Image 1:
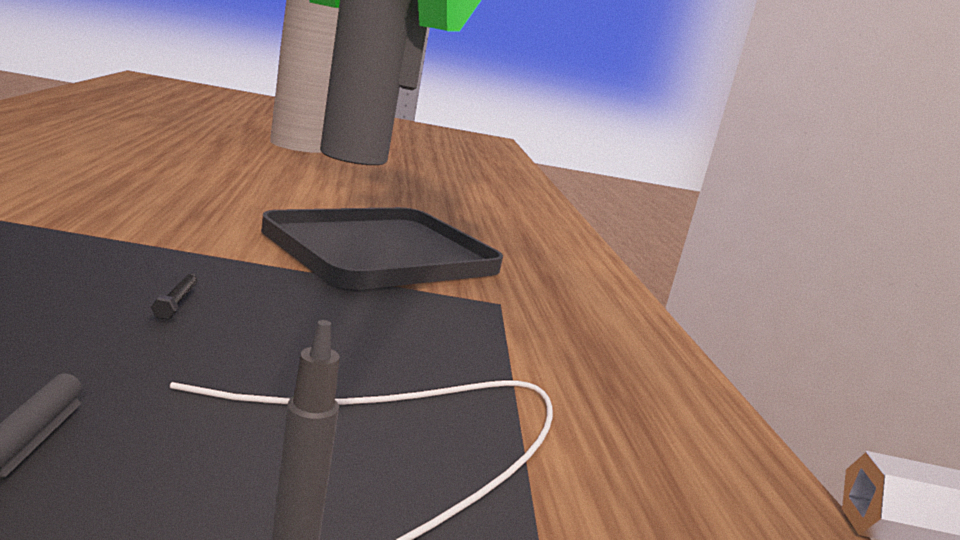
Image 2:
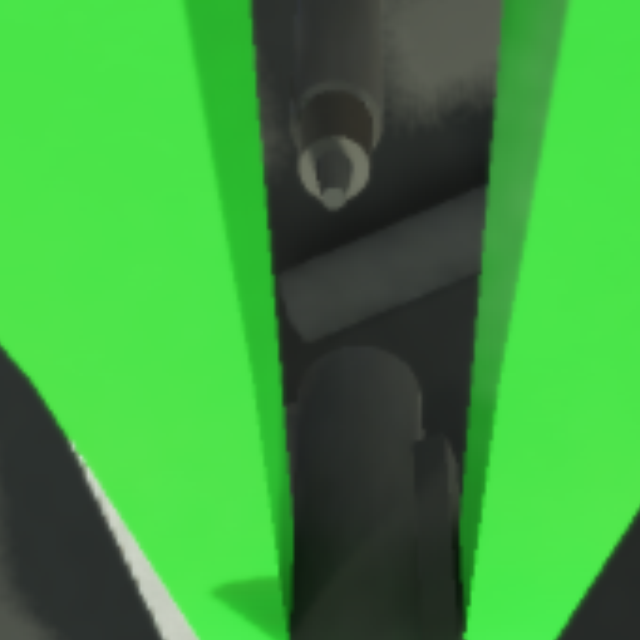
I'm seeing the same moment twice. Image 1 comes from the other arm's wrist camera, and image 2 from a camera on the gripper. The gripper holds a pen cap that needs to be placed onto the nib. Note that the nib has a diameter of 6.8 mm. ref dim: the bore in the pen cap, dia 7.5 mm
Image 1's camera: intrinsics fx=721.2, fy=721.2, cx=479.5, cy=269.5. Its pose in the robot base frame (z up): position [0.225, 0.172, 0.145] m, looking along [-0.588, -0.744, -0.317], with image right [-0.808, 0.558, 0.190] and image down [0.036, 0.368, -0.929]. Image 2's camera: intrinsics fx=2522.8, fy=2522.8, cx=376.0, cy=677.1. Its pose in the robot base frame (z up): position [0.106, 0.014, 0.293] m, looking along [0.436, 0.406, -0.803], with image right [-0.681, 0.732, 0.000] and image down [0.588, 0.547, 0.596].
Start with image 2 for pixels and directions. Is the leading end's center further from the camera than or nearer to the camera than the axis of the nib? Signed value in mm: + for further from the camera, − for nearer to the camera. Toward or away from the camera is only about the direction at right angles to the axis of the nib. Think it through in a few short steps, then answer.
Image 2: leading end at (358, 398), nib at (333, 198)
Image 1: leading end at (353, 156), nib at (324, 322)
Let g be the gap along the axis, d the offset away from image 2's camera, and s the offset to the right in image 2
s ≈ 2.4 mm
In image 2 it looks 15.1 mm out along the axis: 0.44 g + 0.9 d - 0.01 s = 15.1
In image 1 it looks 23.8 mm out along the axis: 0.91 g - 0.38 d - 0.16 s = 23.8
Solving: g = 27.9 mm, d = 3.2 mm
So: 3.2
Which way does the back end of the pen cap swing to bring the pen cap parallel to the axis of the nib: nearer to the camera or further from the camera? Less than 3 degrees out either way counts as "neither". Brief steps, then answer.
If it were straight, the pen cap would be seen about 30° from end-on
It's seen about 30° from end-on
Its back end leans 30 - 30 = 0°
So: neither
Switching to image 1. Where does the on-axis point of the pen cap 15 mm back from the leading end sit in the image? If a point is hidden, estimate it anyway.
(369, 48)
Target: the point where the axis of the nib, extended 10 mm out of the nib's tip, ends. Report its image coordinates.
(332, 264)
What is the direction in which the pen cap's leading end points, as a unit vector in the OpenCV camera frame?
[-0.20, 0.93, 0.32]
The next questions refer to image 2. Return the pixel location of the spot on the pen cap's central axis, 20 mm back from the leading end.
(360, 541)
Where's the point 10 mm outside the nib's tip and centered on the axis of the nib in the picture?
(331, 252)
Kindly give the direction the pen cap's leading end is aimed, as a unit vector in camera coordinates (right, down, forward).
[-0.01, -0.59, 0.80]
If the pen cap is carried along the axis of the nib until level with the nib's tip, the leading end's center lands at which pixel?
(360, 233)
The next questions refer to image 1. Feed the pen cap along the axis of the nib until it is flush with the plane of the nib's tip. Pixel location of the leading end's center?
(329, 334)
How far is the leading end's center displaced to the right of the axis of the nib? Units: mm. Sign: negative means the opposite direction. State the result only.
1.0
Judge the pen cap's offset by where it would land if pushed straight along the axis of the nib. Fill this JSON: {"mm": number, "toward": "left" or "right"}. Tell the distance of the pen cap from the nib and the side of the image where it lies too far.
{"mm": 1.0, "toward": "right"}
